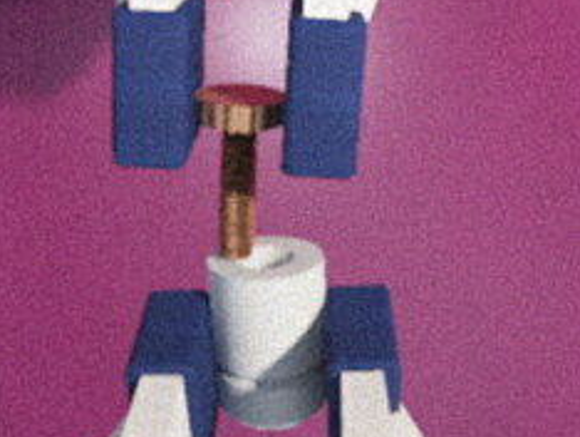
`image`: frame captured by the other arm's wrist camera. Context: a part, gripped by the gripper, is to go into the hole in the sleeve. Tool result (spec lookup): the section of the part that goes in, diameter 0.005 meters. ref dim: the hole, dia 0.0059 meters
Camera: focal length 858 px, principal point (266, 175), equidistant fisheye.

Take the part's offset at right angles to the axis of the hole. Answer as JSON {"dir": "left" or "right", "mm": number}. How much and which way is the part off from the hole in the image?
{"dir": "left", "mm": 4}

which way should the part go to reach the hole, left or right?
right

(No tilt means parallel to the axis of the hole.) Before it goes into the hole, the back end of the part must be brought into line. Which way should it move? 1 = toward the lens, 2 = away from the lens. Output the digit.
2

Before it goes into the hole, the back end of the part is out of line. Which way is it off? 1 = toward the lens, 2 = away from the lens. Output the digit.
1

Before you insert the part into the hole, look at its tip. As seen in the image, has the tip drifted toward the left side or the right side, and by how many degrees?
The left side, 5 degrees

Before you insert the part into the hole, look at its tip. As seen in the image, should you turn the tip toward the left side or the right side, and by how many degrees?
The right side, 5 degrees
